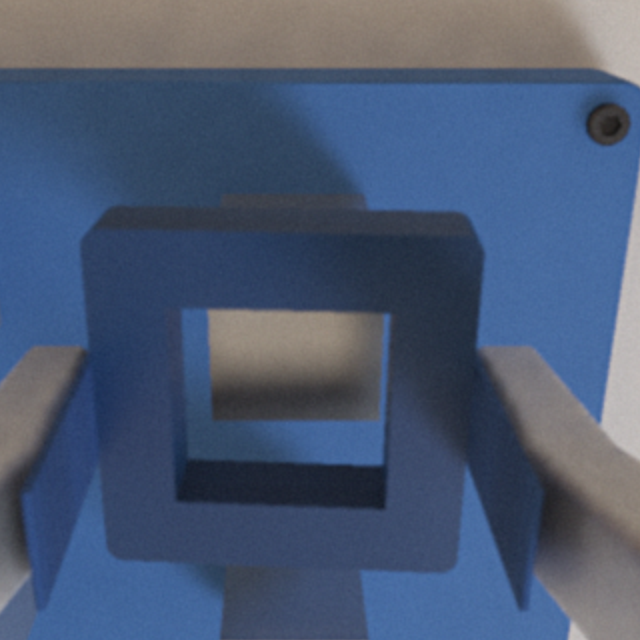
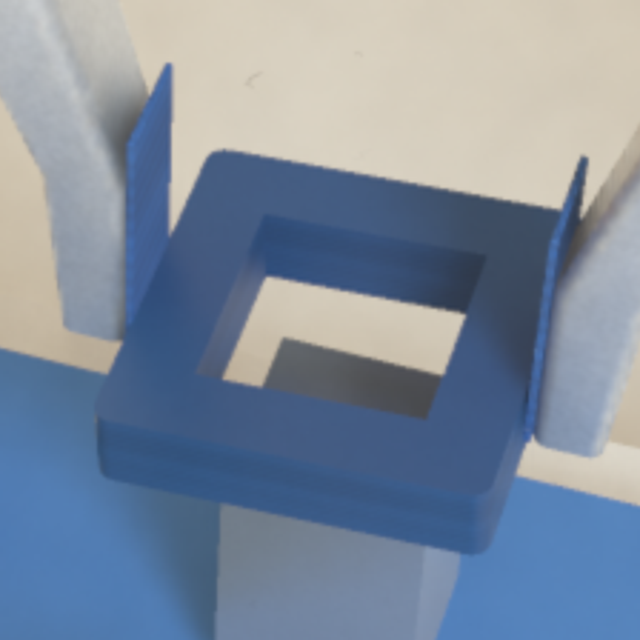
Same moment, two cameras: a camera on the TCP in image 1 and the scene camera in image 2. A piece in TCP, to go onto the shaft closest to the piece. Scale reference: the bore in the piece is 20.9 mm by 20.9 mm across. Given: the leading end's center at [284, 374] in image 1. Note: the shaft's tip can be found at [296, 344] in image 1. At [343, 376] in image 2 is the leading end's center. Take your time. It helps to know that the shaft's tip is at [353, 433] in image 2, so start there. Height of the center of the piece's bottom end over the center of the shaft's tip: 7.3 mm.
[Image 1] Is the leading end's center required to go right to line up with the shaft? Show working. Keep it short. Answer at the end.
Leading end at [284, 374], shaft at [296, 344]
Gap along the axis ≈ 7.3 mm
Pushed straight on, it lands at [284, 345]
Its miss has a component of 11.6 px left
Scale that way ≈ 9.02 px/mm
Offset = 11.6 / 9.02 = 1.3 mm
Answer: yes
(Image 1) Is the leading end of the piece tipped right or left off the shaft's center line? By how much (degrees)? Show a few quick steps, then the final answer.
Leading end at [284, 374]
10 mm back along its center line: [278, 423]
If it were straight, that would be at [285, 423]
The difference has a component of 6.8 px left
At about 10.78 px/mm, that's 6.8 / 10.78 = 0.6 mm
Its rear end leans asin(0.6 / 10) = 3° that way, so its leading end points right
Answer: right, 3°
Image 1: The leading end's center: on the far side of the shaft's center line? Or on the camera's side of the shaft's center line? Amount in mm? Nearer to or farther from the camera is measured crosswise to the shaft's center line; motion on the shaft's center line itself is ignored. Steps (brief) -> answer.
Image 1: leading end at [284, 374], shaft at [296, 344]
Image 2: leading end at [343, 376], shaft at [353, 433]
Let g be the gap along the axis, d the offset away from image 1's camera, and s the offset to the right in image 1
s ≈ -1.3 mm
In image 1 it looks 3.1 mm out along the axis: 0.42 g + 0.91 d + 0.01 s = 3.1
In image 2 it looks 5.0 mm out along the axis: 0.67 g - 0.73 d - 0.14 s = 5.0
Solving: g = 7.3 mm, d = 0.1 mm
Answer: far side, 0.1 mm
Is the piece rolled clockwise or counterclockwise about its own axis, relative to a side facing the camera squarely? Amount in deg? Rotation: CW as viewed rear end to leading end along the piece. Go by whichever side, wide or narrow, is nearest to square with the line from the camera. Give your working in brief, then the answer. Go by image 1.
Across its leading end, its midline runs from [113, 370] to [459, 379]
Square to the camera, that would run from [113, 351] to [457, 398]
So it's rolled about 7° counterclockwise
Answer: counterclockwise, 7°
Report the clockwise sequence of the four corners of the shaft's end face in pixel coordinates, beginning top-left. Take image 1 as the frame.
[206, 262], [386, 262], [379, 420], [211, 420]
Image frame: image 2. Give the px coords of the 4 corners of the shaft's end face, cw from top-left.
[282, 336], [481, 384], [426, 534], [221, 482]
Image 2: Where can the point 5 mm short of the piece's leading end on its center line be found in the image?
[343, 337]
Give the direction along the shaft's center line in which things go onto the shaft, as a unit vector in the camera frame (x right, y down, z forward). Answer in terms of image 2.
[0.02, 0.64, 0.76]
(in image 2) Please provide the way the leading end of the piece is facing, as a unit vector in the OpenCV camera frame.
[0.08, 0.66, 0.75]
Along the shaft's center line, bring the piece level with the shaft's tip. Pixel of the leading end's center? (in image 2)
[339, 430]
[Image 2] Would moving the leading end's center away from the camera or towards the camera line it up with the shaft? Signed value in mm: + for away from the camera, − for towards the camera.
-0.2
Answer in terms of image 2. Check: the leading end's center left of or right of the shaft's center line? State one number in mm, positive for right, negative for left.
-1.3
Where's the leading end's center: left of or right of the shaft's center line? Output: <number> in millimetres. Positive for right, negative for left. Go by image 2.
-1.3
